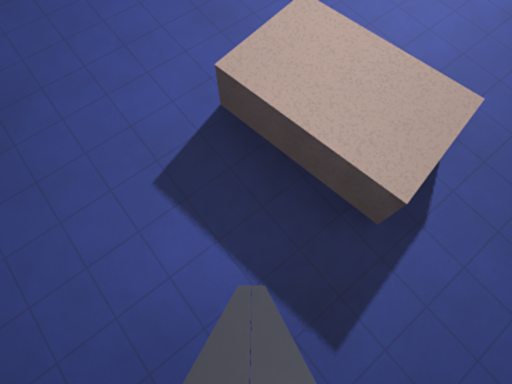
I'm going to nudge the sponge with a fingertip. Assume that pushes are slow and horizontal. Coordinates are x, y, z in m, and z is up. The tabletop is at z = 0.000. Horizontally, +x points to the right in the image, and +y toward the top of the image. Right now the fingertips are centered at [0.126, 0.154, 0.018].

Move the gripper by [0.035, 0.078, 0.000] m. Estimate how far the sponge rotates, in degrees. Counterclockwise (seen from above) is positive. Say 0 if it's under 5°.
0

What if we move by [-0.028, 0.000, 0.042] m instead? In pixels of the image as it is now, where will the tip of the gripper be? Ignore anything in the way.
[137, 282]

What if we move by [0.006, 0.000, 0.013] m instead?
[270, 290]

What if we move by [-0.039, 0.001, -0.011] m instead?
[156, 291]

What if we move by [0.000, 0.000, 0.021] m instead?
[251, 288]
